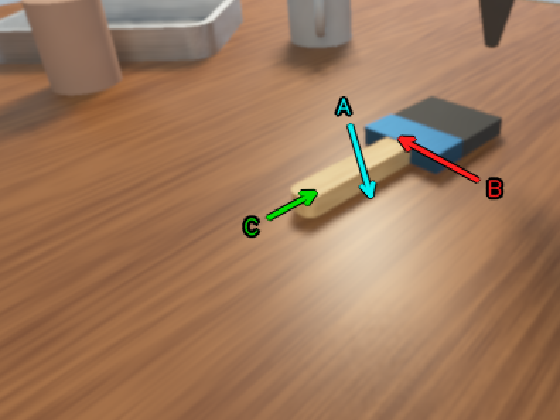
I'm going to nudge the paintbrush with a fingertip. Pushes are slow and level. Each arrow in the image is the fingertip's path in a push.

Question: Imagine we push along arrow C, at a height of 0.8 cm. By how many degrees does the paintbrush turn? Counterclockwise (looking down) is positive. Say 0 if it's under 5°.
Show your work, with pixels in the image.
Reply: The push goes from (268, 217) to (314, 193).
In the image, it goes mostly right.
The center of mass is at (409, 143).
The push's line passes through the center of mass.
Pushing right, through the center of mass, slides it with almost no turn.
Answer: 0
